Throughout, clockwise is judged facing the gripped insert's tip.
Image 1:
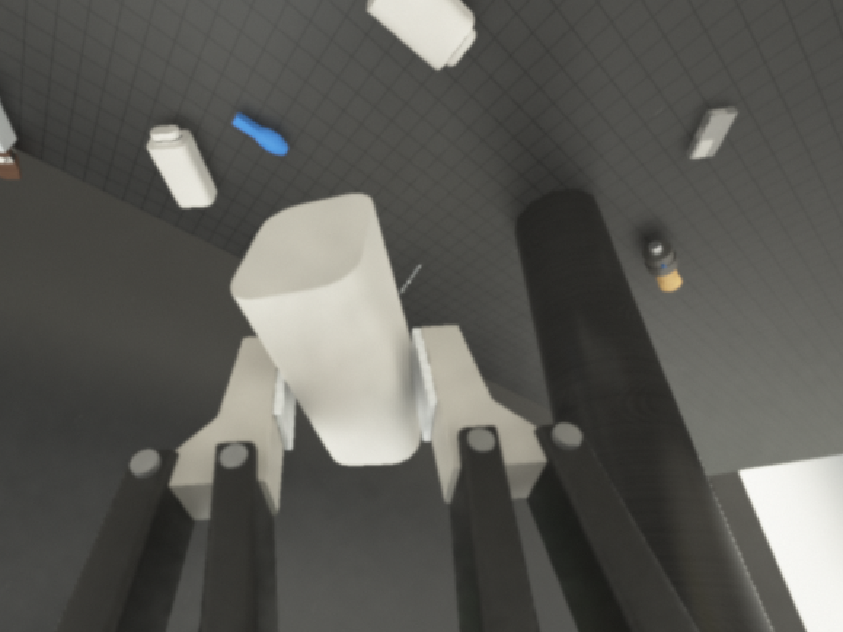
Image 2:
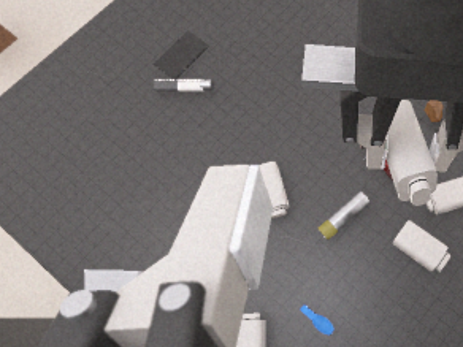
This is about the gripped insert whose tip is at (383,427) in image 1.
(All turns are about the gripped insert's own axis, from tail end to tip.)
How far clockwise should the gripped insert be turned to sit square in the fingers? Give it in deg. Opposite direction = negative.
10
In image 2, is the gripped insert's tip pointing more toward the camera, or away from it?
toward
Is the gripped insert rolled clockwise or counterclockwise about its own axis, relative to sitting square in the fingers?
counterclockwise
